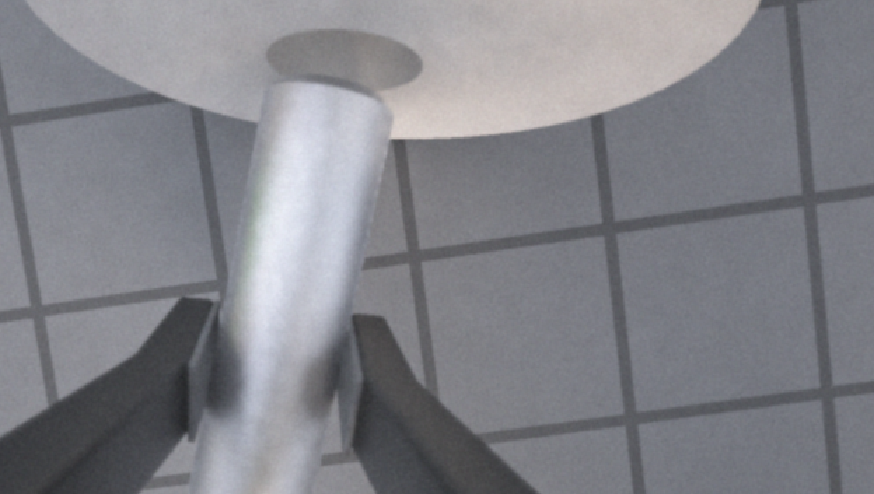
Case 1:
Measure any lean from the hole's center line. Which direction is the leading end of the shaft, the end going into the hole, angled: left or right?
right

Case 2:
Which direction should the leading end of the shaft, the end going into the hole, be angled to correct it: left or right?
left

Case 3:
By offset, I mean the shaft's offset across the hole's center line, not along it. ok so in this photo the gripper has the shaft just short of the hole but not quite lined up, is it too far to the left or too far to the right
too far to the left
